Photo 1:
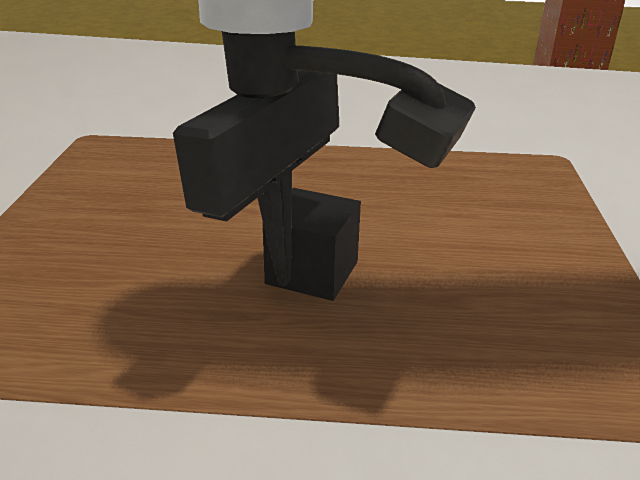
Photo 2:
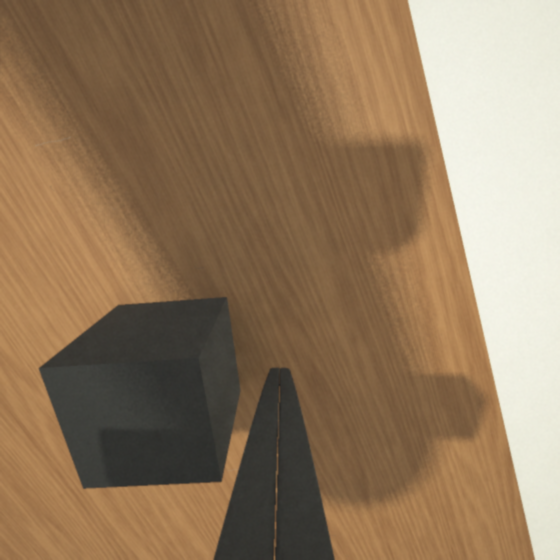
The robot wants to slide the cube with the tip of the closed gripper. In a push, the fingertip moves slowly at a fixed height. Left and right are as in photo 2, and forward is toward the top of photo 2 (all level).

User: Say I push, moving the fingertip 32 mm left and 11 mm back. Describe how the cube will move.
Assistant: It slides, and turns clockwise by about 15° (seen from above).

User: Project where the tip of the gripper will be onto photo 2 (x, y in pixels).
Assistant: (214, 390)
